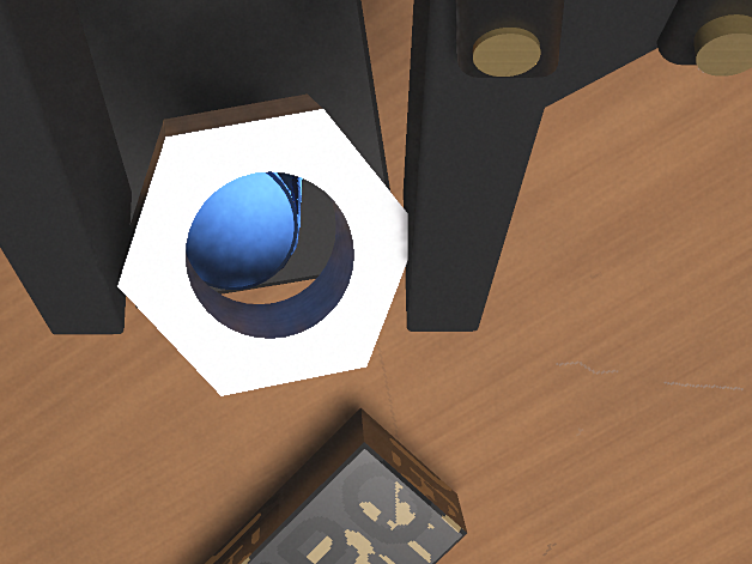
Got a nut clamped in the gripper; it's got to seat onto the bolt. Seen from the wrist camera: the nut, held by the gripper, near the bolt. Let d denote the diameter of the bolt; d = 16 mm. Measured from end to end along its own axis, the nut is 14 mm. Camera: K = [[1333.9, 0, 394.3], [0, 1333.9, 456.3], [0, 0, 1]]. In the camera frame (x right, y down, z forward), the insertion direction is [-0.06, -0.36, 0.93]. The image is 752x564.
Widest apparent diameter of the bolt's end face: 129 px
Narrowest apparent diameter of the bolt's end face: 123 px
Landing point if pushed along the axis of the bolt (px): (263, 208)
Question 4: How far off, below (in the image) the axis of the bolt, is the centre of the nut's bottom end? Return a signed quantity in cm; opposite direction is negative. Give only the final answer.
-0.19
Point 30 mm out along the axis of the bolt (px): (211, 287)
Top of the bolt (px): (230, 225)
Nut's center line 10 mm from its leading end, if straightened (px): (255, 248)
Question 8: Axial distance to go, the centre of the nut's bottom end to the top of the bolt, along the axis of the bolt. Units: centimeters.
Can't tell exactly from nearly end-on: roughly 0.00 to 1.40 cm. A look from the side would settle it.
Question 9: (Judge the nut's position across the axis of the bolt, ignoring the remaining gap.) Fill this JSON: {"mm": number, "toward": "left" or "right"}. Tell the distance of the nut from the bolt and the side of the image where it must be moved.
{"mm": 3.8, "toward": "left"}
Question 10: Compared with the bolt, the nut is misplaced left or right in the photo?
Right
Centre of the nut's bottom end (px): (259, 228)
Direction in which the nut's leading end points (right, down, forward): [-0.17, -0.36, 0.92]
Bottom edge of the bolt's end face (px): (233, 287)
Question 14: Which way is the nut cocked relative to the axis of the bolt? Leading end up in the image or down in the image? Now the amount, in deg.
0°
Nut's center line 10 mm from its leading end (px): (267, 249)
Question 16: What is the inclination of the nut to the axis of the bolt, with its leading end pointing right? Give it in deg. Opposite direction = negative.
-7
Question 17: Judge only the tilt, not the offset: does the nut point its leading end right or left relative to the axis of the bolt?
Left
